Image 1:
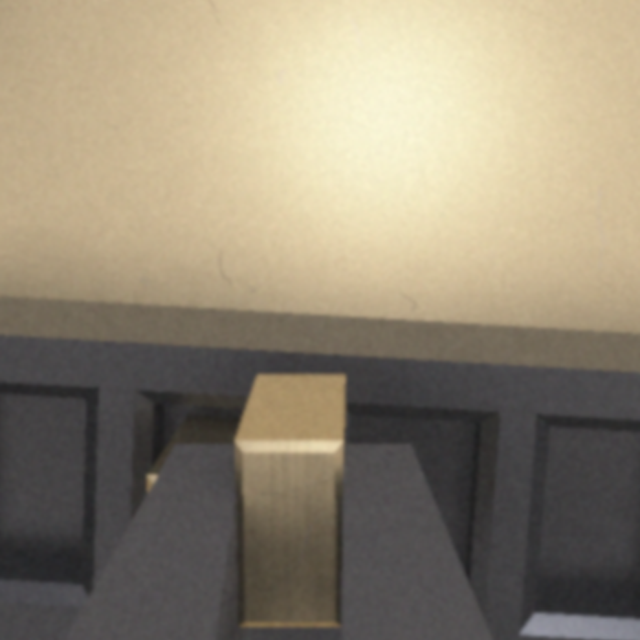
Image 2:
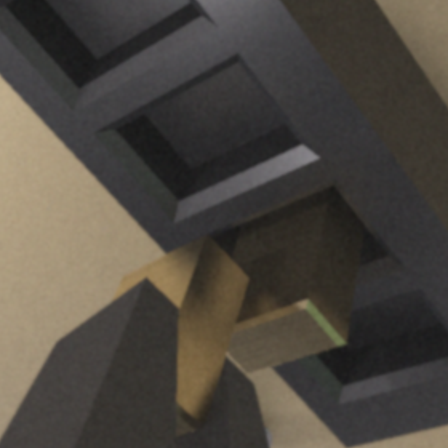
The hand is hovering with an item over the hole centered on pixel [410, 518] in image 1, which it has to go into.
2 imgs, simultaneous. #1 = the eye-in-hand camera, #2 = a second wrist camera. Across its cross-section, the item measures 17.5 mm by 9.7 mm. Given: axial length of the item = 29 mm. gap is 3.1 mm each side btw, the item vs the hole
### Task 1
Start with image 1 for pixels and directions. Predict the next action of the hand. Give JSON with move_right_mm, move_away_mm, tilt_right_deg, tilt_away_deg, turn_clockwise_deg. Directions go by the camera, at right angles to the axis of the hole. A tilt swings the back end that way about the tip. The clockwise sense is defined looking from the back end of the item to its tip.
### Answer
{"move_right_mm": 13.2, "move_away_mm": 10.3, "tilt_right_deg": -2, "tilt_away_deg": -1, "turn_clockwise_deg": 3}
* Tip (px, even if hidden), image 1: x=302, y=449
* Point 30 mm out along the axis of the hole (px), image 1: x=416, y=615
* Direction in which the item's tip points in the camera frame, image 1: [0.00, -0.16, 0.99]
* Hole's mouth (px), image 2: x=203, y=145
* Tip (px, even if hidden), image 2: x=185, y=273
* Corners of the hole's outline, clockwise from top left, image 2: x=110, y=137, x=235, y=70, x=300, y=153, x=175, y=209
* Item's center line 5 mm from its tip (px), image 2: x=177, y=296
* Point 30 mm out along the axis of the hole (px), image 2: x=146, y=290
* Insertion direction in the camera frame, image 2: [0.24, -0.64, 0.73]
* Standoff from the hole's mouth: 10 mm
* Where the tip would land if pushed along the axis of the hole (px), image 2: x=201, y=229
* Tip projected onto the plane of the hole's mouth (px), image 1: x=307, y=427

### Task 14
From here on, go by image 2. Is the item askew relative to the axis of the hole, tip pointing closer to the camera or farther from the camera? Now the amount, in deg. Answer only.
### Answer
1° farther

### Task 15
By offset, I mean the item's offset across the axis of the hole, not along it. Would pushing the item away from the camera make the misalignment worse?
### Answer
Yes

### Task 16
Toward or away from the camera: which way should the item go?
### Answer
Toward the camera
